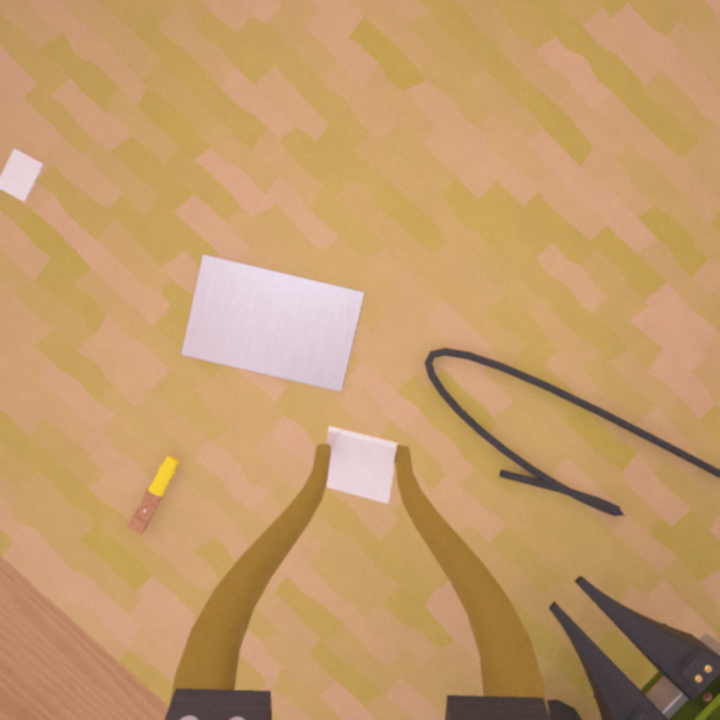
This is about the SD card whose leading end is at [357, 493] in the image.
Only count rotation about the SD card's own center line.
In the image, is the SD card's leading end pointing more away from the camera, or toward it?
Away
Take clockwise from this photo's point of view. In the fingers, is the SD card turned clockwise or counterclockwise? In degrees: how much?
Clockwise, 15°
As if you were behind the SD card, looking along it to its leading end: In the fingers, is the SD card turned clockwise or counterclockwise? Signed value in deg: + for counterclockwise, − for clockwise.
-15
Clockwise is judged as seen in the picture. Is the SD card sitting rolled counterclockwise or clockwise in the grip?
Clockwise
